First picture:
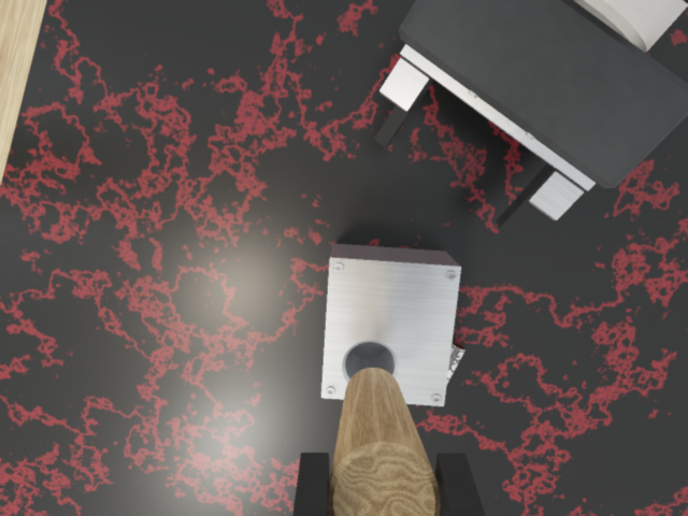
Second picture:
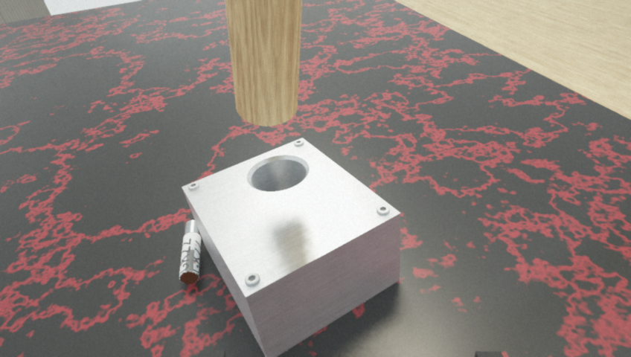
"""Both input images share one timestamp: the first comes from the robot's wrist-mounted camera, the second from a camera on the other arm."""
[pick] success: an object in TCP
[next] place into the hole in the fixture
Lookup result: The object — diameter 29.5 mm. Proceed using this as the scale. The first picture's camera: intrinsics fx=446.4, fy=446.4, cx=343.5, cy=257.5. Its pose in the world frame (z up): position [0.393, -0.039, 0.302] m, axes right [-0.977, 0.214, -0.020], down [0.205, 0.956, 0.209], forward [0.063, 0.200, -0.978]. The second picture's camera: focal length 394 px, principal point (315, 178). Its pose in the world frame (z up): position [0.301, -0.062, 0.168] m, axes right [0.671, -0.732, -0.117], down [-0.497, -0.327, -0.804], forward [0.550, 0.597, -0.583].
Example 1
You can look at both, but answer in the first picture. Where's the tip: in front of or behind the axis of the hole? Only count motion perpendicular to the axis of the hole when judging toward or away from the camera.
In front

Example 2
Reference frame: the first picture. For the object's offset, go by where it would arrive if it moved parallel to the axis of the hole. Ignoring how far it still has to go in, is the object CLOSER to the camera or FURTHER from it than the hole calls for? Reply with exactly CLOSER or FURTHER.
CLOSER
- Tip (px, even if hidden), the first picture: (372, 395)
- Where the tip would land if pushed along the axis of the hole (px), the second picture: (280, 174)
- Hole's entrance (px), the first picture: (370, 366)
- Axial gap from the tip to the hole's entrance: 39.7 mm
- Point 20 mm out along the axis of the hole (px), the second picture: (271, 141)
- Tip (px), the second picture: (267, 108)
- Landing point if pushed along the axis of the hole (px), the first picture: (370, 362)

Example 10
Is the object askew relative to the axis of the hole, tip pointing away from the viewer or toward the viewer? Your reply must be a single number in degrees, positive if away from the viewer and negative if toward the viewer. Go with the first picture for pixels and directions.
17

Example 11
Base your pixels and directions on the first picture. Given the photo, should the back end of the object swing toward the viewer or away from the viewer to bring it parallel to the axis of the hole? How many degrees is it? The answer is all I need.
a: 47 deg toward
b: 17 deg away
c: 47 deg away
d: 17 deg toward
b
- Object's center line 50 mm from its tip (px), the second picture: (264, 7)
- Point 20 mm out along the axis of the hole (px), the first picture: (371, 382)
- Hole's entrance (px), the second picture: (278, 172)
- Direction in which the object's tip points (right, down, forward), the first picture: [0.04, 0.08, 1.00]
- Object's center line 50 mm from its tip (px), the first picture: (375, 422)
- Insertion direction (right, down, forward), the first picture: [0.02, -0.21, 0.98]

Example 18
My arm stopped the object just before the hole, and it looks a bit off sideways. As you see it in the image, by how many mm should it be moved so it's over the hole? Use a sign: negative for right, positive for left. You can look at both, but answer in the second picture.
+1.2 mm

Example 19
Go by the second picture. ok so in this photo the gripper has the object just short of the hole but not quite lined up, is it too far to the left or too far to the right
too far to the right

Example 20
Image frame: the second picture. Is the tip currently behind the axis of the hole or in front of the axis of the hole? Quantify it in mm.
In front, 2.7 mm

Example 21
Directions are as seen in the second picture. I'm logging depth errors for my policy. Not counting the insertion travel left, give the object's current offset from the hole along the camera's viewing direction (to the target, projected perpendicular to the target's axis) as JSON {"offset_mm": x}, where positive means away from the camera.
{"offset_mm": -2.7}
